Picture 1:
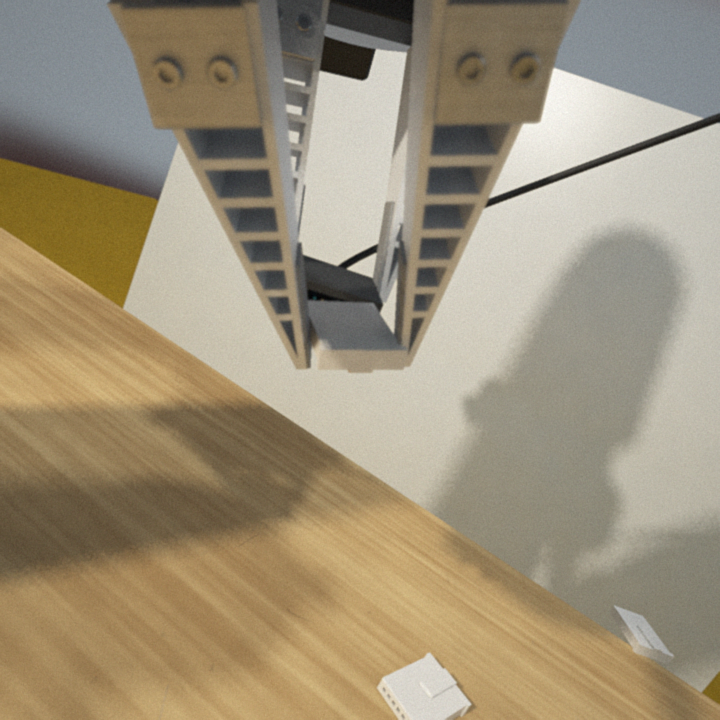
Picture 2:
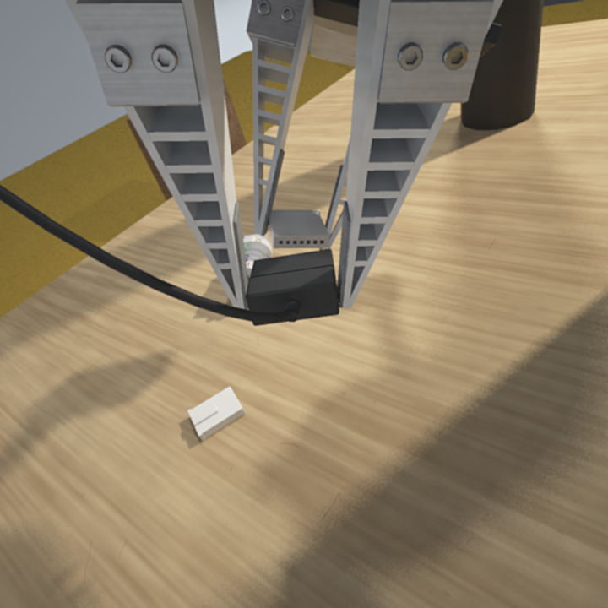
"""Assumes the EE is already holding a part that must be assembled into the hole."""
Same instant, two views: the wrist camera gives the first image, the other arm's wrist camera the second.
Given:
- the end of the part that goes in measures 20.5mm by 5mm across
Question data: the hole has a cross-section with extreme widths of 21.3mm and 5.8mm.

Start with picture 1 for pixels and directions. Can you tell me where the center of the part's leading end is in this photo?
(337, 309)
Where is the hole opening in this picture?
(337, 307)
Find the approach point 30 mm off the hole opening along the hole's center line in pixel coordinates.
(348, 352)
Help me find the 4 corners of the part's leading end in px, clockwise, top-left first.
(303, 299), (372, 302), (369, 318), (301, 316)
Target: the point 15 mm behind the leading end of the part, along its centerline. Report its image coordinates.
(350, 334)
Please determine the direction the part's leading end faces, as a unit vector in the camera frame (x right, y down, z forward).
[-0.26, -0.52, 0.82]
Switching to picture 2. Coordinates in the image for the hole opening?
(295, 268)
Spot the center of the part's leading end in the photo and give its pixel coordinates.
(301, 242)
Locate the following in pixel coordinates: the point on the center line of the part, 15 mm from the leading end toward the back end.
(296, 227)
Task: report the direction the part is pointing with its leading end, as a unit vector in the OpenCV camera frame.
[0.13, 0.51, -0.85]
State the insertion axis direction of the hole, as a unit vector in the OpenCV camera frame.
[-0.01, 0.53, -0.85]
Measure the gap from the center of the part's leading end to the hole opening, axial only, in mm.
12.4 mm
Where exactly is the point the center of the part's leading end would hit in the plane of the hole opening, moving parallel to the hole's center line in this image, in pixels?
(301, 257)
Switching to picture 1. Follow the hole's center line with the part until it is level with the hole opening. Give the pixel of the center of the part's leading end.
(333, 293)
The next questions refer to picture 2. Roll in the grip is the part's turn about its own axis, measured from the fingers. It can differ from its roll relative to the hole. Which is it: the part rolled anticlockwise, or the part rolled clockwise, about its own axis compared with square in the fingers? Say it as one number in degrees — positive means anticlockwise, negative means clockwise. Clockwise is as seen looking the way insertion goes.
-10
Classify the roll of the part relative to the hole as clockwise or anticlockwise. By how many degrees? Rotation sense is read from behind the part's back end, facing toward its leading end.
anticlockwise, 13°
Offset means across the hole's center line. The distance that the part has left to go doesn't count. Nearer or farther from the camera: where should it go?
farther
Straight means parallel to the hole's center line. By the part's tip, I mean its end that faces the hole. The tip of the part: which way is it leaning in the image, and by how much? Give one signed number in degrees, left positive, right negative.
-8°
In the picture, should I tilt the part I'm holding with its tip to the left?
Yes
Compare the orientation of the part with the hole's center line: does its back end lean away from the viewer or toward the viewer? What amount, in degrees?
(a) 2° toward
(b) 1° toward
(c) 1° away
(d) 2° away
d
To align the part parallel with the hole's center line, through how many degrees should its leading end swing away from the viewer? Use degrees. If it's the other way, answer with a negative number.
2
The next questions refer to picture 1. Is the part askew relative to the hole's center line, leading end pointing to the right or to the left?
left
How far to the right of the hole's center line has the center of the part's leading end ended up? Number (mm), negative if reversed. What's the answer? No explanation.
-0.2
